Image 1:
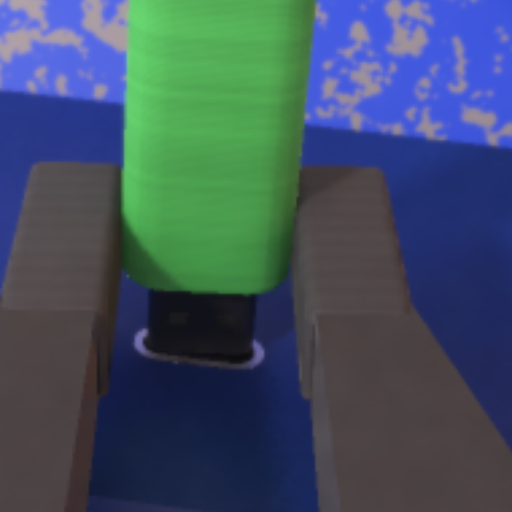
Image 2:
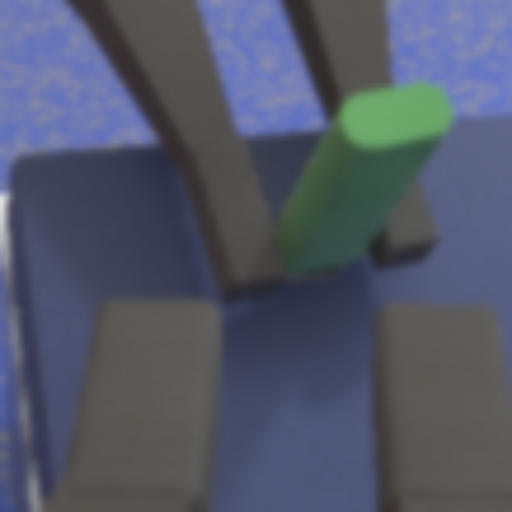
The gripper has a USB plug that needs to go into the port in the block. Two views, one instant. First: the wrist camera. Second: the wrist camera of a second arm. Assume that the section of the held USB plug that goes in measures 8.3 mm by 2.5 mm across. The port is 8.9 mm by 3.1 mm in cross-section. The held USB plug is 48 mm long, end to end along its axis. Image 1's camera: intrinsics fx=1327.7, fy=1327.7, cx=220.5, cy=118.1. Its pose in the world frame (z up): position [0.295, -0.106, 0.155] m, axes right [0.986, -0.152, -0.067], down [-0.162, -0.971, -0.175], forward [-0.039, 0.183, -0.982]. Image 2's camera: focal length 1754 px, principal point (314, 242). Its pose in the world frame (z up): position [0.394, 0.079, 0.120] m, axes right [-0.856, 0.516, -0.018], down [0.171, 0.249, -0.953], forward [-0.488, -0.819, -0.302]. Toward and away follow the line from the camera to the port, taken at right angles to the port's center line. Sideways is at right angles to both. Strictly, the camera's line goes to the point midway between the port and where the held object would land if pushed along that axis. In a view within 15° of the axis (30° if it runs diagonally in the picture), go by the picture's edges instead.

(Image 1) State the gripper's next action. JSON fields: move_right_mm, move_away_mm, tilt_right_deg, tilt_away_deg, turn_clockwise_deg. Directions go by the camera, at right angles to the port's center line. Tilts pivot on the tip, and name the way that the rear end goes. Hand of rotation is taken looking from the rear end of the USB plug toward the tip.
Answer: {"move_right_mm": 0.0, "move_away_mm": -0.1, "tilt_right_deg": 0, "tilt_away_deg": 0, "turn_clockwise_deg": 8}
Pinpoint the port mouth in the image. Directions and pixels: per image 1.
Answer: (198, 347)
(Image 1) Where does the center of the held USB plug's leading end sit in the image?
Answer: (199, 345)
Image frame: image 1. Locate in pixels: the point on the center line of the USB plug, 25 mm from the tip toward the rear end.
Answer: (219, 52)
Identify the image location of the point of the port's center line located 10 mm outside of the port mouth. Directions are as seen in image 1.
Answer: (206, 238)
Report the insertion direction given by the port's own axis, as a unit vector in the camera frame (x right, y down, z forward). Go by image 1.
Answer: [-0.06, 0.89, 0.44]
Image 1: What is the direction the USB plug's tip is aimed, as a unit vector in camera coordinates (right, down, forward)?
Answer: [-0.06, 0.89, 0.44]
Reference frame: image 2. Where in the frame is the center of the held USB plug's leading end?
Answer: (305, 263)
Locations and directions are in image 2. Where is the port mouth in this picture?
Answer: (305, 263)
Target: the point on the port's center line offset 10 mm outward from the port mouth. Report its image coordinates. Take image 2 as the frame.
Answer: (321, 237)
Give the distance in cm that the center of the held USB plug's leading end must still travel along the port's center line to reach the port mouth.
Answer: 0.0 cm
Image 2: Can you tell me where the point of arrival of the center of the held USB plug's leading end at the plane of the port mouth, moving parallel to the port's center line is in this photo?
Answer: (305, 263)
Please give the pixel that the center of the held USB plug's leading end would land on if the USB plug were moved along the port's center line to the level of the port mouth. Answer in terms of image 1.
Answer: (199, 347)
